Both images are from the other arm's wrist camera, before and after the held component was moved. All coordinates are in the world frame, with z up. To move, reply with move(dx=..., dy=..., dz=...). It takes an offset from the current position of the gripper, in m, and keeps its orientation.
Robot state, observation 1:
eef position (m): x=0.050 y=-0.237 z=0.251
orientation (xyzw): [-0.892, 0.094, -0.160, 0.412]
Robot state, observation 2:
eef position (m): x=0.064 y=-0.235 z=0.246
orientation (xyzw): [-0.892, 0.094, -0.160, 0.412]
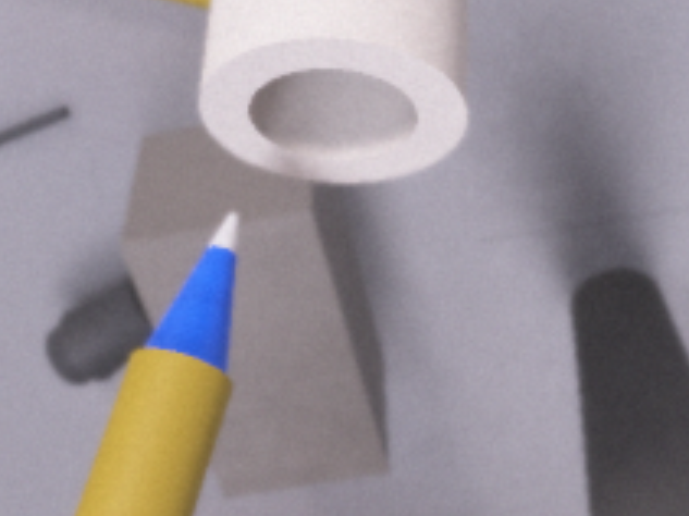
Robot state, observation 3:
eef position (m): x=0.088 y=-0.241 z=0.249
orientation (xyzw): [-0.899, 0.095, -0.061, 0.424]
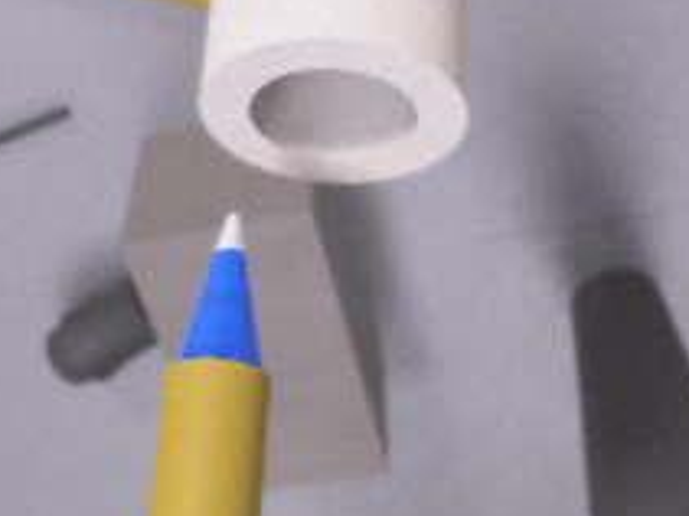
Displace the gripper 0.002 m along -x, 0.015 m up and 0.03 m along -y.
move(dx=-0.002, dy=-0.030, dz=0.015)
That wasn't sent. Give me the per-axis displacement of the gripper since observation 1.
x=0.038 y=-0.004 z=-0.002
